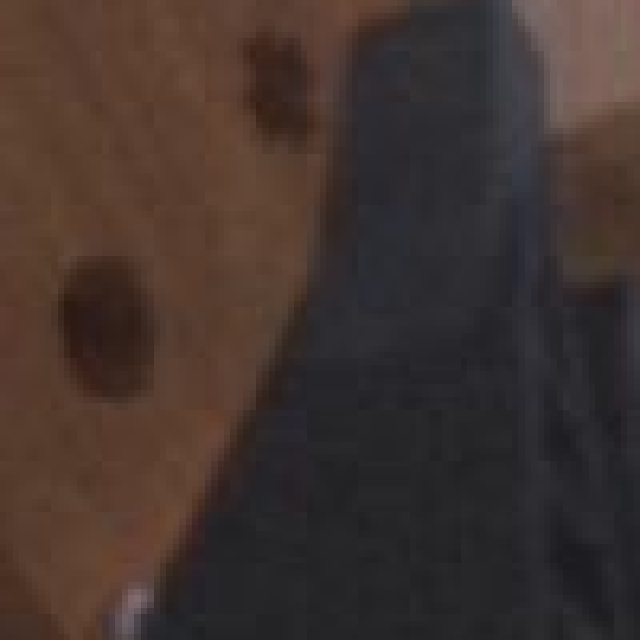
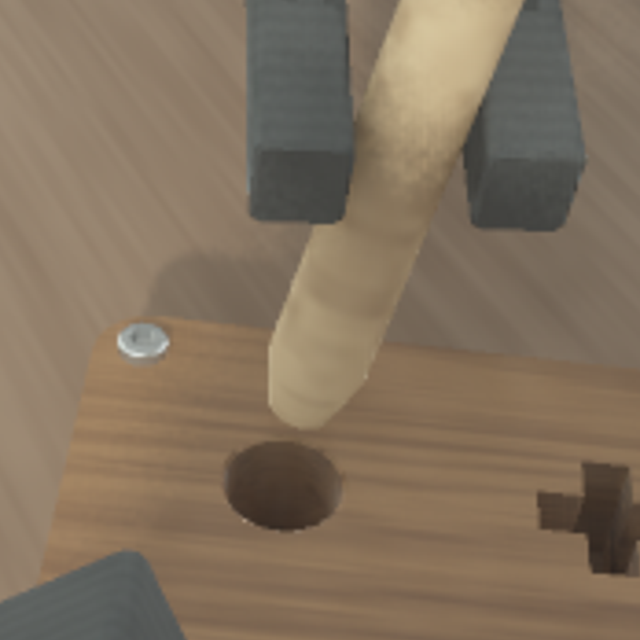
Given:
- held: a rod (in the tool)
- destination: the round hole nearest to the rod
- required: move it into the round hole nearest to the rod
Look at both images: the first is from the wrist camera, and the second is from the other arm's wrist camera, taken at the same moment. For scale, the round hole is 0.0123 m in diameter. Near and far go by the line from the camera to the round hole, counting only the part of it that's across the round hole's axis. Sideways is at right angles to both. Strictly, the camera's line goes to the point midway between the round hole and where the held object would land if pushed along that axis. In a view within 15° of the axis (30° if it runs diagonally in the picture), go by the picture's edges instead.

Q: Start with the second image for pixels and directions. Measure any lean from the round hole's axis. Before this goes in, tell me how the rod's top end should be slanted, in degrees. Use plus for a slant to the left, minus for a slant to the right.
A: +13°

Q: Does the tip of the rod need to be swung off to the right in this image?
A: Yes.

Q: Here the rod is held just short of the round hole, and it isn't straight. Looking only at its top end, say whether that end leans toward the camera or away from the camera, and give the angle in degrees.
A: Away from the camera, 13°

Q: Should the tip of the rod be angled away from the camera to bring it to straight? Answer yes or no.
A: yes

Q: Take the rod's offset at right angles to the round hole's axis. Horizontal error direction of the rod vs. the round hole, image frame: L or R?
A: R
